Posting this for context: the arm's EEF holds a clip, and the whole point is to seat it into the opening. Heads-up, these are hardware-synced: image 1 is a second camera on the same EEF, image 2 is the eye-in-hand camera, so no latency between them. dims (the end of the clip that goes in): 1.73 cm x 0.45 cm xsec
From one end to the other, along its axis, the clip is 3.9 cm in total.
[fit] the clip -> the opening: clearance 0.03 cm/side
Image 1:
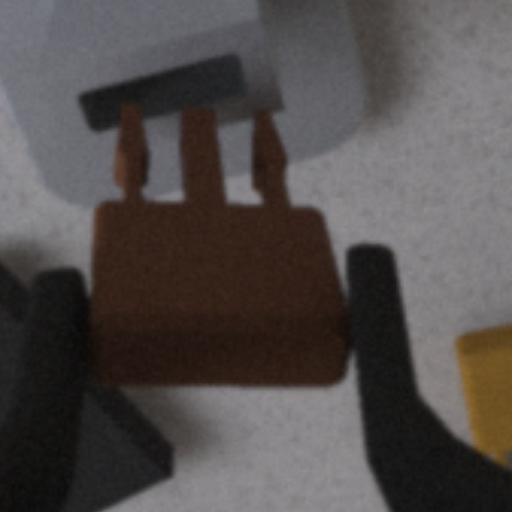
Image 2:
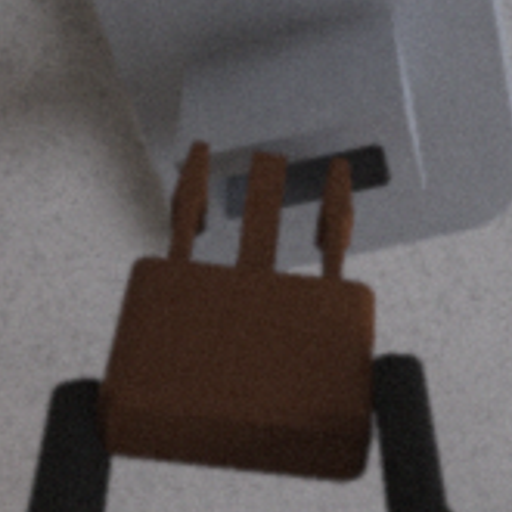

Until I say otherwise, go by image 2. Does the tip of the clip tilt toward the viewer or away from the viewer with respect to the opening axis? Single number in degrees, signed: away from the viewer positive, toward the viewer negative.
-1
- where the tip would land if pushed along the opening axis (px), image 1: (196, 116)
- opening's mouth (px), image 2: (301, 182)
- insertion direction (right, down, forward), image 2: [0.00, -0.64, 0.77]
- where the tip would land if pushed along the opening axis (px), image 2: (268, 158)
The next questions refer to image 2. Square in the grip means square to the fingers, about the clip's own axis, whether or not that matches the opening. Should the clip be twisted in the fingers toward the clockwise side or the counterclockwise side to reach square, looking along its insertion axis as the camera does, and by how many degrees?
the counterclockwise side, 11 degrees
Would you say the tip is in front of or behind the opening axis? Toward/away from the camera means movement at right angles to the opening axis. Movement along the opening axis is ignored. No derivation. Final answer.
in front
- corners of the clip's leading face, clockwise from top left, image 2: (192, 140), (348, 159), (342, 197), (189, 178)
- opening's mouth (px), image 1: (163, 93)
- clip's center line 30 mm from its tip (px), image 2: (242, 367)
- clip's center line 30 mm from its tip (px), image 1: (215, 292)
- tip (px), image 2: (268, 169)
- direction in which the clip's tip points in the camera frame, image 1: [-0.11, -0.55, 0.83]
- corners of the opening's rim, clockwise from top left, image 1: (74, 94), (238, 51), (250, 93), (91, 134)
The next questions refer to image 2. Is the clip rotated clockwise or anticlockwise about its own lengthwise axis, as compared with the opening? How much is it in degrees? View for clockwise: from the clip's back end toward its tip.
clockwise, 21 deg
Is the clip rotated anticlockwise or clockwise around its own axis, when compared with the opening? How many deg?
clockwise, 21 deg
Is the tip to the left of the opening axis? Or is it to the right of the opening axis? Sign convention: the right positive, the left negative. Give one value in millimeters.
-3.4
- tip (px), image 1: (196, 125)
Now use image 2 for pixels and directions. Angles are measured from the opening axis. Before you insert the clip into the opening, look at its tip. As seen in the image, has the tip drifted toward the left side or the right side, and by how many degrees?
The right side, 3 degrees
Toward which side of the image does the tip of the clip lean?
Right
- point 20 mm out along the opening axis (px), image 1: (158, 196)
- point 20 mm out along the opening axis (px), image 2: (303, 301)
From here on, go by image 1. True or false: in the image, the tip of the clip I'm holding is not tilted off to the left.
False
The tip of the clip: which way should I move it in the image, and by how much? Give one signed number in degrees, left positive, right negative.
-3°
